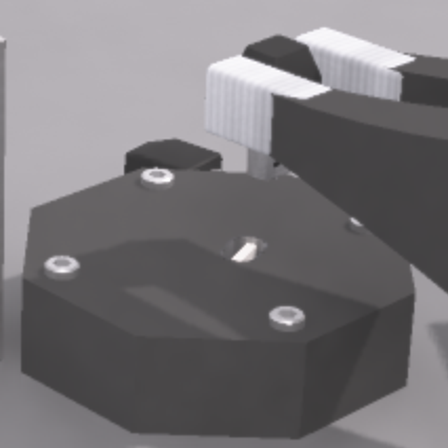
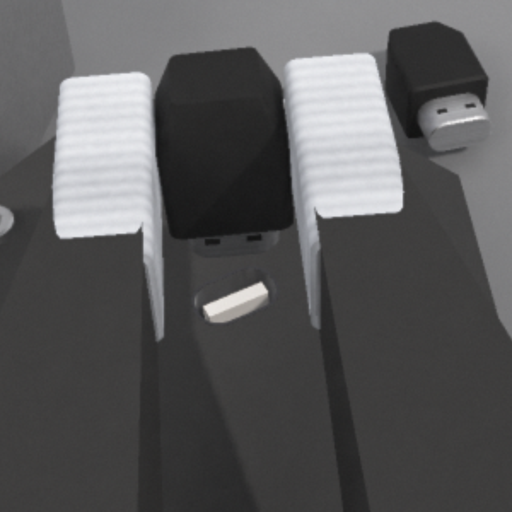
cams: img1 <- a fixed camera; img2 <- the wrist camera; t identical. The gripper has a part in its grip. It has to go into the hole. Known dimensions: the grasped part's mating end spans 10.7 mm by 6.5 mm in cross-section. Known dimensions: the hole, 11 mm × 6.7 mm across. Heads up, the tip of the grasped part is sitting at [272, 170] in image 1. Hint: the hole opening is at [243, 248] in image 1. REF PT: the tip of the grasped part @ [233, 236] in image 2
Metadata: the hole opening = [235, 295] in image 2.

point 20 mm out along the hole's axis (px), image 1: [249, 153]
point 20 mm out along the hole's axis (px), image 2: [226, 192]
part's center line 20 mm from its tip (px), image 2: [218, 110]
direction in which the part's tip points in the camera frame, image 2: [0.11, 0.71, 0.70]
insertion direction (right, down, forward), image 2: [0.09, 0.70, 0.70]
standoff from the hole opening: 18 mm
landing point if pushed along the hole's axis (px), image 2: [241, 329]
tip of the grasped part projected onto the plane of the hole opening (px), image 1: [266, 257]

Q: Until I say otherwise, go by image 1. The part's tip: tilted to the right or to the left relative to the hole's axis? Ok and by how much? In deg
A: right, 1°

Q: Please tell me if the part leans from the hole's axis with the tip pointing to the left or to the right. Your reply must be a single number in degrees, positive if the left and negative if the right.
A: -1

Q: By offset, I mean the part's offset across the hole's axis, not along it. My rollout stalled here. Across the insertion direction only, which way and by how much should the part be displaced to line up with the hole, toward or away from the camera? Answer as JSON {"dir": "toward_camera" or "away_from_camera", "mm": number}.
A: {"dir": "away_from_camera", "mm": 3}

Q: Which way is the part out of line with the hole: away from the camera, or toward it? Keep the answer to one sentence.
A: It is out of line toward the camera.

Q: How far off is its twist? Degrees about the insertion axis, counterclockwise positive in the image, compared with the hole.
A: -22

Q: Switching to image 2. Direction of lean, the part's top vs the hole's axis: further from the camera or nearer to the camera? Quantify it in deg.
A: further, 1°

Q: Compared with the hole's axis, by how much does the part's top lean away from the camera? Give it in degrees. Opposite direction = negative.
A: 1
